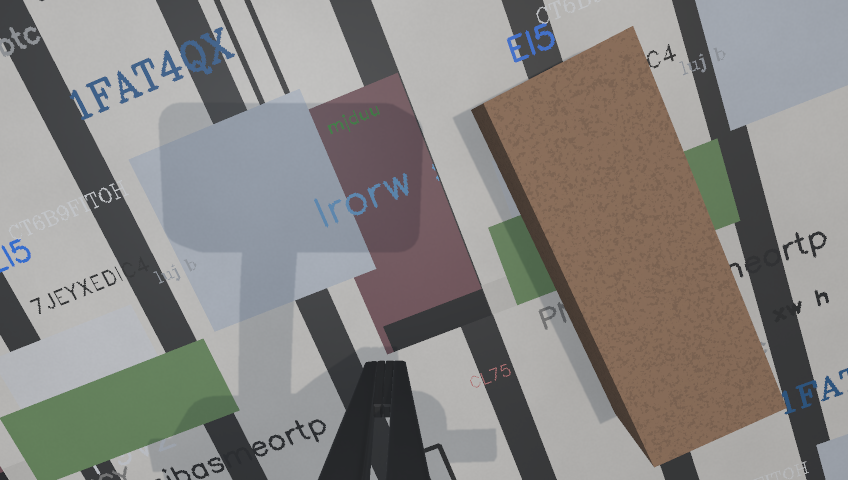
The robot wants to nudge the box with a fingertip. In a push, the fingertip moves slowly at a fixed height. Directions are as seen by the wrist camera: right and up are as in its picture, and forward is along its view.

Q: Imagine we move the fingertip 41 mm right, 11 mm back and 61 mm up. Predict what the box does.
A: It slides, and turns clockwise by about 20° (seen from above).

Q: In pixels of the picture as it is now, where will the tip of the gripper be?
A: (543, 138)

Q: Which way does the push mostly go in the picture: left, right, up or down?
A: up

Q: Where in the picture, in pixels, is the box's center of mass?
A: (622, 253)

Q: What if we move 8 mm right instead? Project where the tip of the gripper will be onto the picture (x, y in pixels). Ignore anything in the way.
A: (413, 365)

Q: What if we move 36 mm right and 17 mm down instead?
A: (513, 425)

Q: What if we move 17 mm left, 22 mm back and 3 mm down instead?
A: (305, 399)
